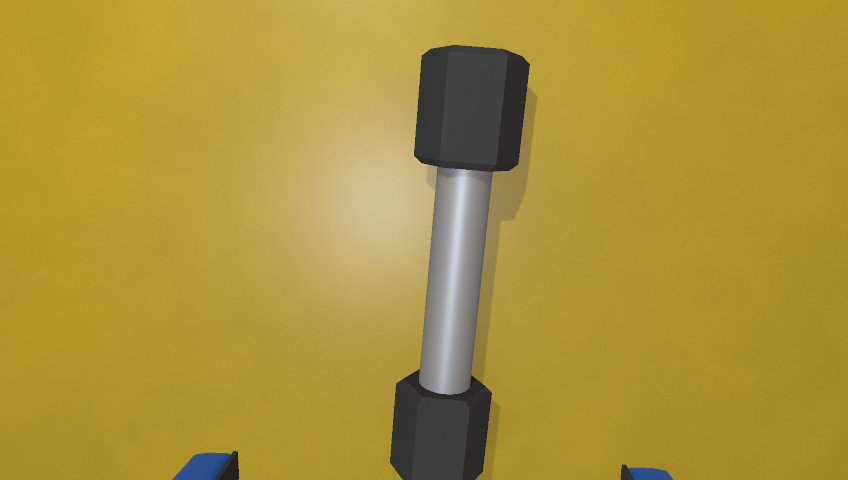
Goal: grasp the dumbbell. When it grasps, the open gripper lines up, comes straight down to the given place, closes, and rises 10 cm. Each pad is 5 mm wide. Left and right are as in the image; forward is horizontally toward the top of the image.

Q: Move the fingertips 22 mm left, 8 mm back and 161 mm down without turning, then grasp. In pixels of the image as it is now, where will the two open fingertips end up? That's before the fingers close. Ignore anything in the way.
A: (320, 273) and (465, 276)

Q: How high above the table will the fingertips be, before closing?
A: 13 mm

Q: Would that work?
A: No.

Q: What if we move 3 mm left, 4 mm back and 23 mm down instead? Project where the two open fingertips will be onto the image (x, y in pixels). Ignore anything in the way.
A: (263, 417) and (570, 427)

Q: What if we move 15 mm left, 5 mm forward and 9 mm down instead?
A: (177, 410) and (525, 422)

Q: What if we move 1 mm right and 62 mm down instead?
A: (319, 337) and (555, 343)

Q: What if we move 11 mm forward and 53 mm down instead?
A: (308, 309) and (561, 316)

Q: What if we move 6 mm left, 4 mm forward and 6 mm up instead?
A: (187, 463) and (592, 477)
